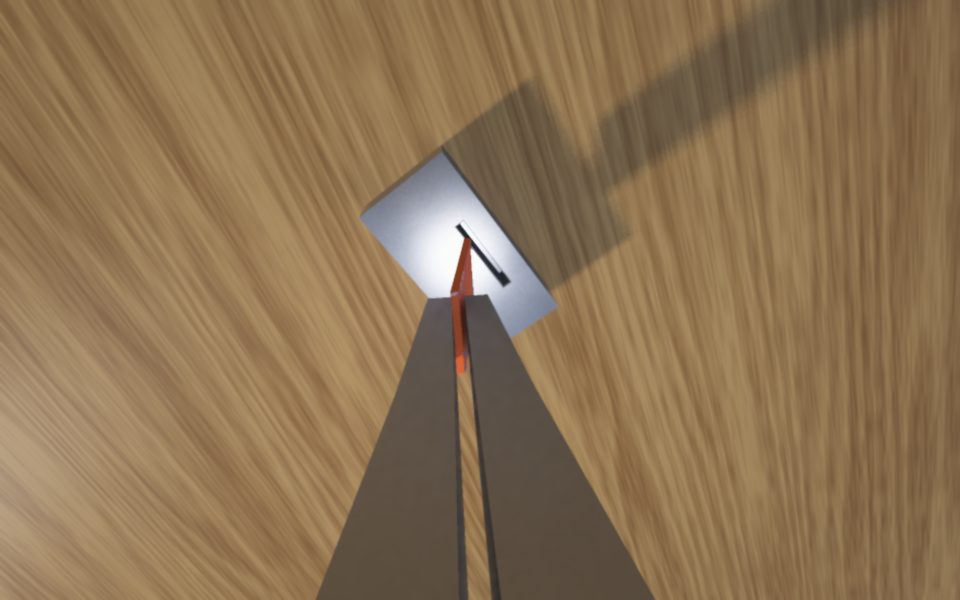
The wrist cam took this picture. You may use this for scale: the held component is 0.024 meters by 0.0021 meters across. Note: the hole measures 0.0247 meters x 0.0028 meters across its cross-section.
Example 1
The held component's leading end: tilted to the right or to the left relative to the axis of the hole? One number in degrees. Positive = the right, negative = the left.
9
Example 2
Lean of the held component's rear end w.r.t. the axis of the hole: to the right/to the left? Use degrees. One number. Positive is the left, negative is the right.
9
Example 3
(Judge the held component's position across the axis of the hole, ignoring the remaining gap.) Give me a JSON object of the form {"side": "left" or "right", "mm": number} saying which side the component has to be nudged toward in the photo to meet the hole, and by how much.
{"side": "right", "mm": 5.4}
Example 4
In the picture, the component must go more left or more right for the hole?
More right
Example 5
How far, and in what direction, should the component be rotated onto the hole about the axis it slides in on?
34 degrees counterclockwise
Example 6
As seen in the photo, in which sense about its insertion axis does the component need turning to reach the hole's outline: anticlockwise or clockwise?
anticlockwise
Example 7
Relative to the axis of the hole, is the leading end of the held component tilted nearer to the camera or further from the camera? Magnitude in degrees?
4 degrees nearer
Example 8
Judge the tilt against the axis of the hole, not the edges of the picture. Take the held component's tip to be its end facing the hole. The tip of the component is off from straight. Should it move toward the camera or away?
away
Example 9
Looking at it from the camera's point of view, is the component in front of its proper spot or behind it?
behind
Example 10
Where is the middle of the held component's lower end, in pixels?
[469, 275]
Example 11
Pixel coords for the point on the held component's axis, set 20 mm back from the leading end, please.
[462, 309]
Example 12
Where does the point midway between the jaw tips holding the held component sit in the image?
[459, 319]
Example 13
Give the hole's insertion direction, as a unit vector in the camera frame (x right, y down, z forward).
[-0.07, -0.41, 0.91]
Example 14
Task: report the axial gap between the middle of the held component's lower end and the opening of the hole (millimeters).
8.0
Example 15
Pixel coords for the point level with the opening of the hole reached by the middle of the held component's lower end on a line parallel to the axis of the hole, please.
[468, 266]
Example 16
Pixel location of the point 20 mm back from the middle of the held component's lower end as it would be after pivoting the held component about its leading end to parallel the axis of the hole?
[473, 303]
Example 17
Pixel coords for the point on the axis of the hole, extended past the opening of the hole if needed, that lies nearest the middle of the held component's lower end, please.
[485, 263]
